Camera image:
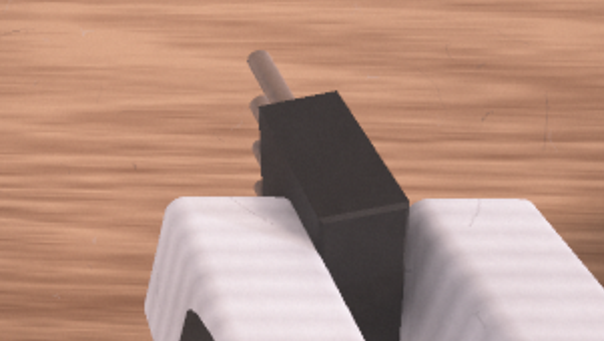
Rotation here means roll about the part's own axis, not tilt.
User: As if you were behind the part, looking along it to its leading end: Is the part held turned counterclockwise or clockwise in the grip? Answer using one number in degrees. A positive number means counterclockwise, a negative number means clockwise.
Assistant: +15
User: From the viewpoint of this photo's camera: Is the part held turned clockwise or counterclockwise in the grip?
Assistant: counterclockwise
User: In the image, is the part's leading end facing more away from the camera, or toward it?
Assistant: away
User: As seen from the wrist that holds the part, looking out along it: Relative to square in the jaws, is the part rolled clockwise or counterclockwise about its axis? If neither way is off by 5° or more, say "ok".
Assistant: counterclockwise
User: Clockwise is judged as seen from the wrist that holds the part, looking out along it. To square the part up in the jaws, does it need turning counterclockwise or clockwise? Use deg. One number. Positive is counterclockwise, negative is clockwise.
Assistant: -15
